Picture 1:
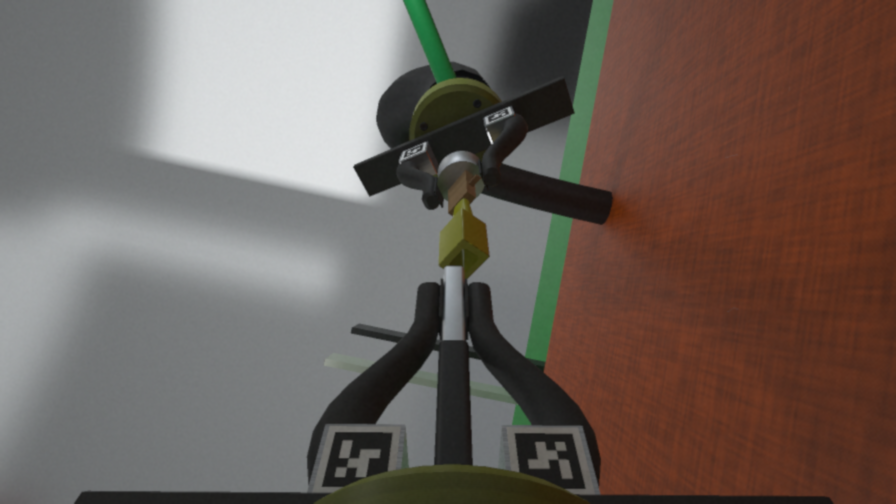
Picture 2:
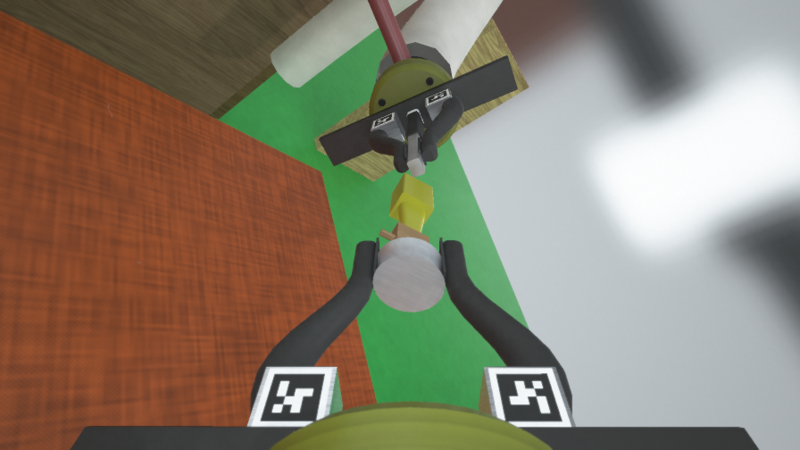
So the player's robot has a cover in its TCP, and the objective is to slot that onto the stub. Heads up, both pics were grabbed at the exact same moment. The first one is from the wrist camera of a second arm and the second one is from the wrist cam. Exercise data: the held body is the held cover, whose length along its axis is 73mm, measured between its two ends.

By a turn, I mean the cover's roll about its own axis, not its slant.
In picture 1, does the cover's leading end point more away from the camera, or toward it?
toward
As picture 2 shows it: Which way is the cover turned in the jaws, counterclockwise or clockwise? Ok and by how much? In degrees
30° clockwise
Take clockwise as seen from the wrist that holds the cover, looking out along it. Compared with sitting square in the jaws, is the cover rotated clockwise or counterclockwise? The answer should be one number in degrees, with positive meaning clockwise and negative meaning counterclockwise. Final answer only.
30
